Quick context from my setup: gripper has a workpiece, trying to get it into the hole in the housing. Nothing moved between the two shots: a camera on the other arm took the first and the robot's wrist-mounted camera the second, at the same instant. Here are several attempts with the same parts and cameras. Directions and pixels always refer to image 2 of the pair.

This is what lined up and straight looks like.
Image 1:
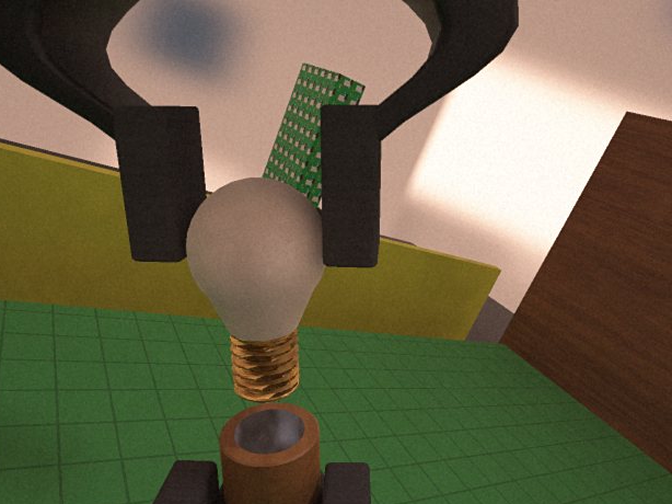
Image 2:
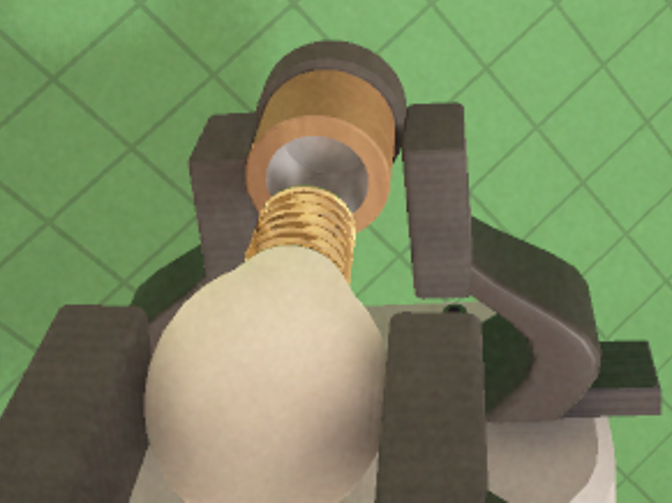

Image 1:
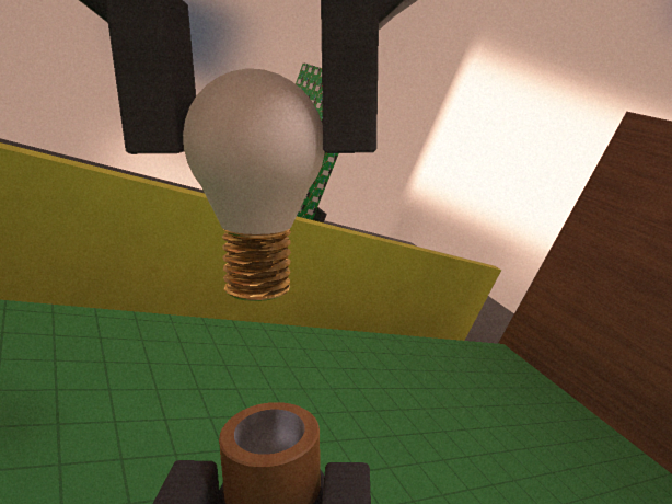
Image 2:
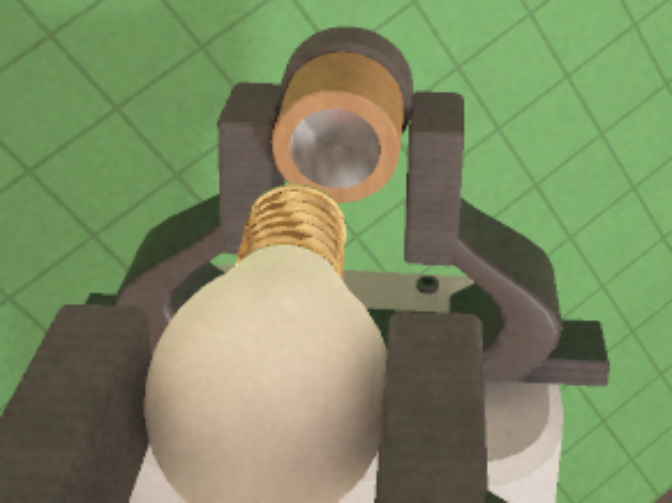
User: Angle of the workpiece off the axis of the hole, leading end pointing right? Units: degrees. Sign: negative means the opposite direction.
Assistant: -3
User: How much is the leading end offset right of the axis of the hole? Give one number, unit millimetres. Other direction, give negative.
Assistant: -3.3

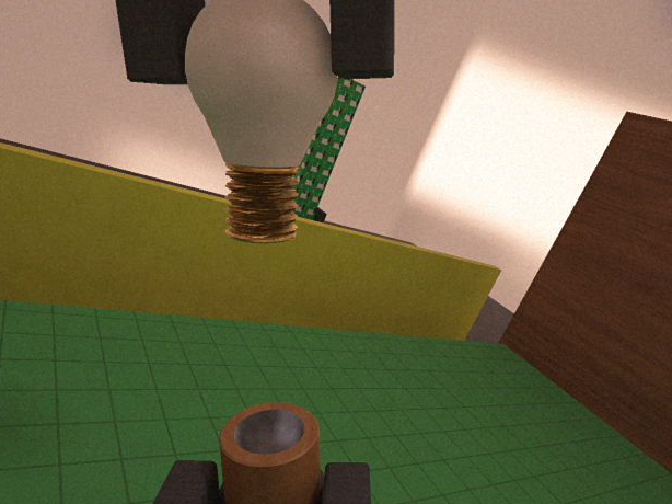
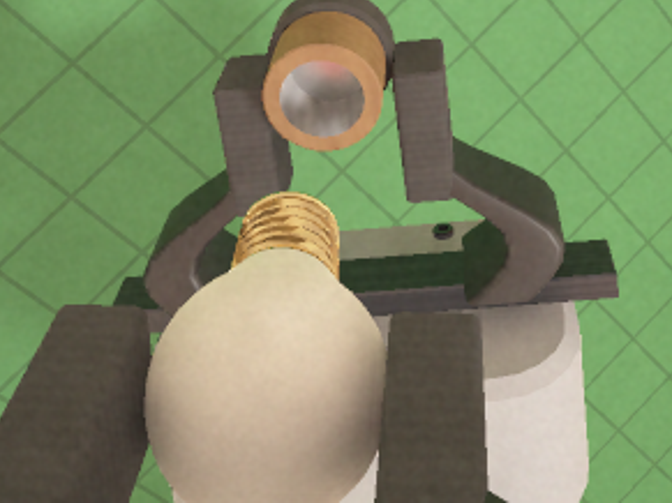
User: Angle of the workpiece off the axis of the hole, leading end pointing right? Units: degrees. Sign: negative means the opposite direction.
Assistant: -3
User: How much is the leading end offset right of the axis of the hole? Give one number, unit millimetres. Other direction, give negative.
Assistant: -0.5

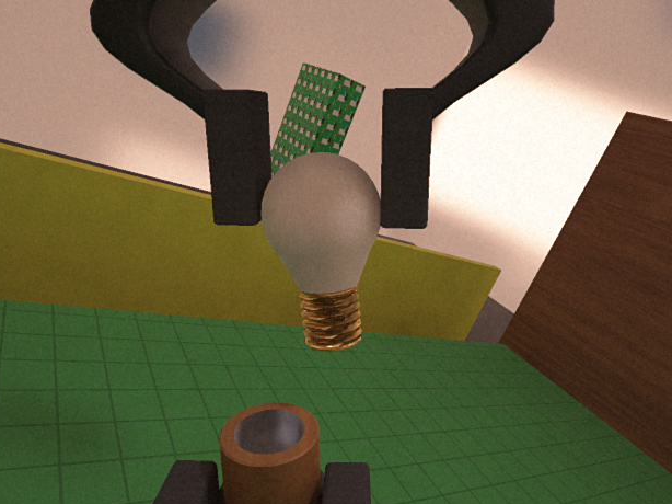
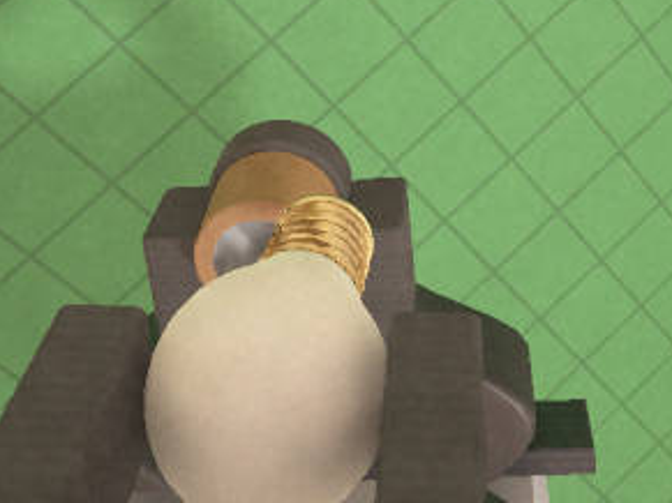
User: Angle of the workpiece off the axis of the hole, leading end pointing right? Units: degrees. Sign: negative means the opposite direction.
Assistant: 5
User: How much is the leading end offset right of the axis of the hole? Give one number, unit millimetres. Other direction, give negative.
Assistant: 8.3
